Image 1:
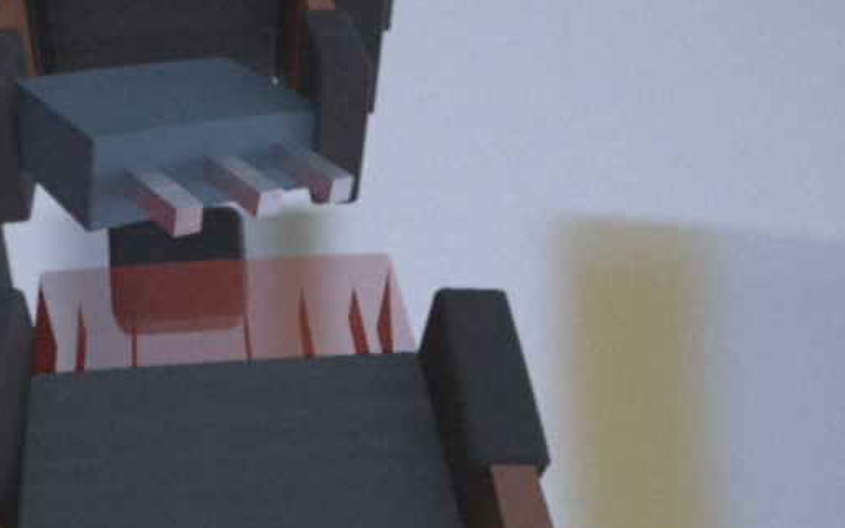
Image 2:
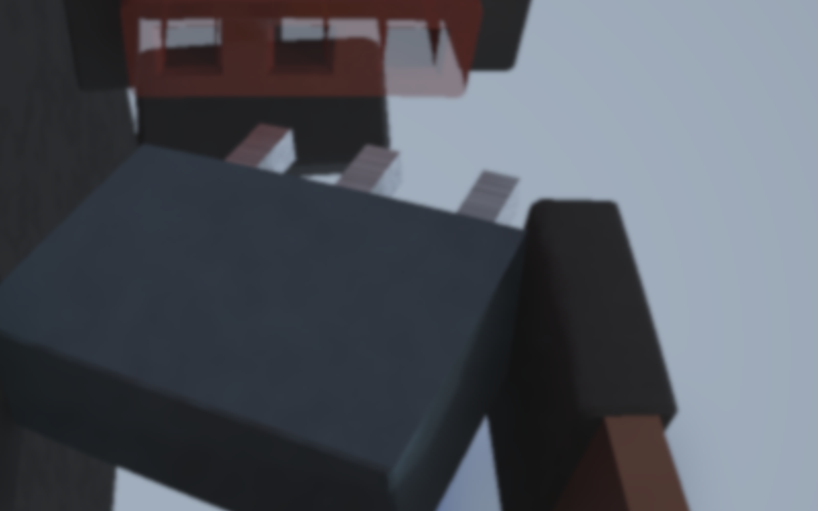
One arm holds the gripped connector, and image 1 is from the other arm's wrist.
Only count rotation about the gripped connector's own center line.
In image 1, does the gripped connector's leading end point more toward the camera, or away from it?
toward

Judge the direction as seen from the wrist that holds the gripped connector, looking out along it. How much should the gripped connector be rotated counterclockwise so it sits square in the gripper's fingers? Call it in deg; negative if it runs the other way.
-9

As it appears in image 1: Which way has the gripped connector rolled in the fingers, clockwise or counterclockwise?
clockwise
